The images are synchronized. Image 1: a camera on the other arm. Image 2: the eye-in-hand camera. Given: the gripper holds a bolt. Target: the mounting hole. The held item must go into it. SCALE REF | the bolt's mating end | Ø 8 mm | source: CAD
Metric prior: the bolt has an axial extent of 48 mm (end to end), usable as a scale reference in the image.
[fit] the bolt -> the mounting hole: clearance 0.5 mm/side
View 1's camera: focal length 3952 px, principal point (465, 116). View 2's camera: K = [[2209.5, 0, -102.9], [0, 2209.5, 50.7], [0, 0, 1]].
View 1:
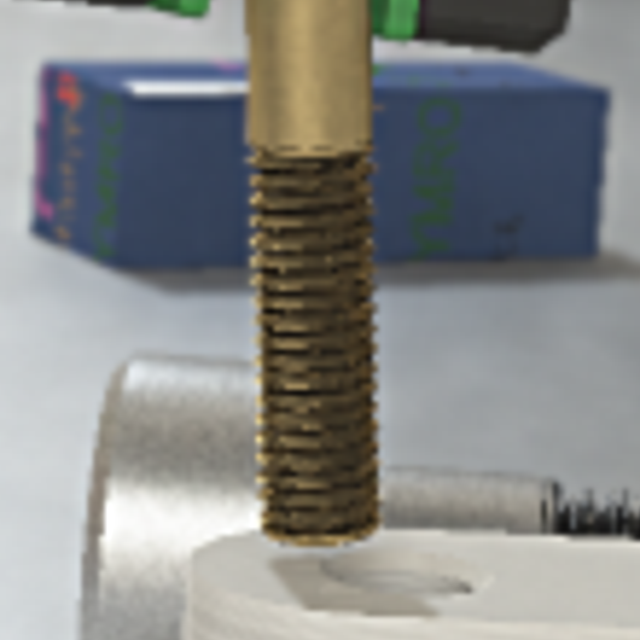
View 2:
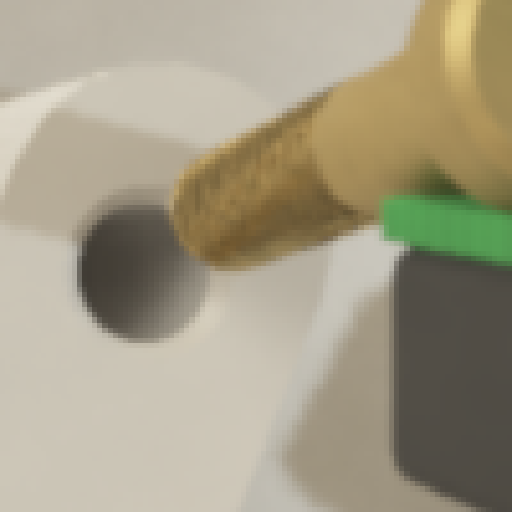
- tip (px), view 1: (320, 528)
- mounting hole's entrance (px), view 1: (407, 572)
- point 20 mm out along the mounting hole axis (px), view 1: (429, 260)
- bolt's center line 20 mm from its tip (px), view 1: (312, 222)
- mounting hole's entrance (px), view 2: (148, 273)
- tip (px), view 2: (228, 210)
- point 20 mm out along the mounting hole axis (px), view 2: (261, 273)
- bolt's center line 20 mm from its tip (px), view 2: (345, 161)
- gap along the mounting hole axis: 2 mm
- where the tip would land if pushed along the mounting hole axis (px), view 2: (218, 211)
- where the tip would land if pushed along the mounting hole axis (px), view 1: (318, 557)
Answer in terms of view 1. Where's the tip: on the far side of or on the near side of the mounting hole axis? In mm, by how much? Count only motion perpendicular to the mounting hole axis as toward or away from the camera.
2 mm to the far side
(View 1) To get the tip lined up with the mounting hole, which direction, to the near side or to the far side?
near side
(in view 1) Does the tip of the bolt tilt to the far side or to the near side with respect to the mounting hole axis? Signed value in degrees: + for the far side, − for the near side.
4
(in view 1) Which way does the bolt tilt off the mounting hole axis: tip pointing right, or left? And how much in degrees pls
5° right
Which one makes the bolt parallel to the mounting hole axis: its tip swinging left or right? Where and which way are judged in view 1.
left
